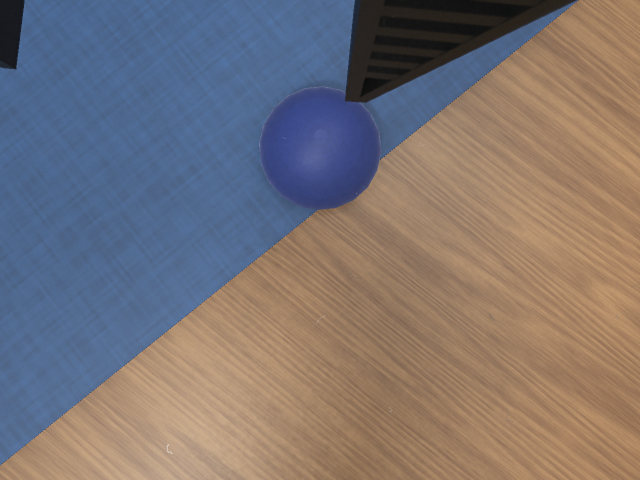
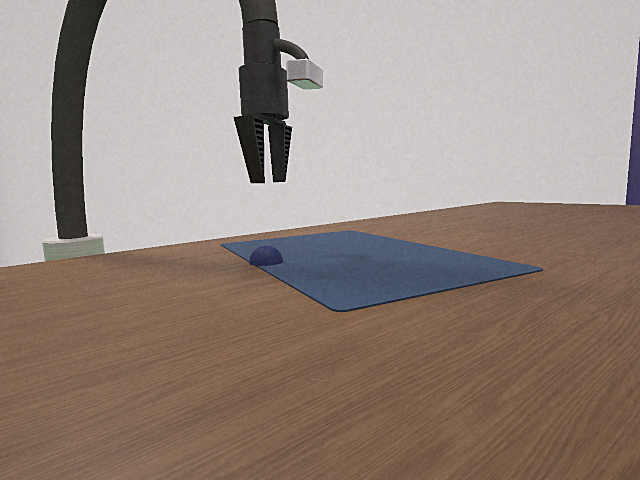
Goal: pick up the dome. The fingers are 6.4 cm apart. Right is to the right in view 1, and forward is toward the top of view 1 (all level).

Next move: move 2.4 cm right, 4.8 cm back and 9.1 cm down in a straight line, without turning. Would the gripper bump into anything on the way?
No.
